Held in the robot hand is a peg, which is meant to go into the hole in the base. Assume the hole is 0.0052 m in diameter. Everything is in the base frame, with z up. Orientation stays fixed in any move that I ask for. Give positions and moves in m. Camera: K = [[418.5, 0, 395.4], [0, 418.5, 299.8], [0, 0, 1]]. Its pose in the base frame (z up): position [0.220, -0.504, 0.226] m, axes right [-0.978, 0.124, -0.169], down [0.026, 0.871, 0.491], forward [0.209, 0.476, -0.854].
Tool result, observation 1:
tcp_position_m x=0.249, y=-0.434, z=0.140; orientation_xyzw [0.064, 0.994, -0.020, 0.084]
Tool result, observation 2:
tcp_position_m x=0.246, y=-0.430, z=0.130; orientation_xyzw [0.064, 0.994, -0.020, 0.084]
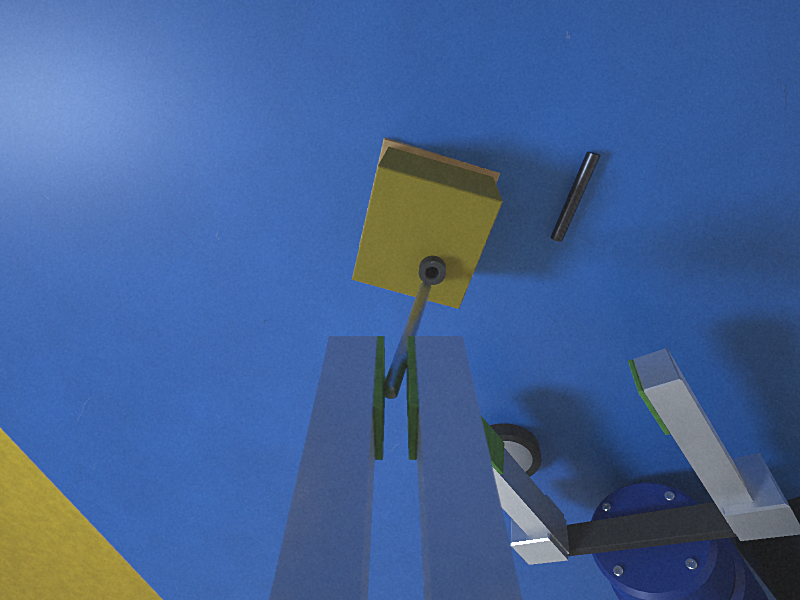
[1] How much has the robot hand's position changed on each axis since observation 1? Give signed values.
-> x=-0.003, y=0.004, z=-0.010

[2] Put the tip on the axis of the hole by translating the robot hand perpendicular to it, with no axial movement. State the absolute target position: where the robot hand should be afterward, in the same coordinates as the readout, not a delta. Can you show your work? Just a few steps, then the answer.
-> Now at x=0.246, y=-0.430, z=0.130
Move by x=-0.003, y=-0.003, z=0.000
x: 0.246 - 0.003 = 0.243
y: -0.430 - 0.003 = -0.433
z: 0.130 + 0.000 = 0.130
=> x=0.243, y=-0.433, z=0.130

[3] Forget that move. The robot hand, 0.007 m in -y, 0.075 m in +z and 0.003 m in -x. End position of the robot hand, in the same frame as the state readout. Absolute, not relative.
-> x=0.243, y=-0.437, z=0.205

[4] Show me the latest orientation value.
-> [0.064, 0.994, -0.020, 0.084]
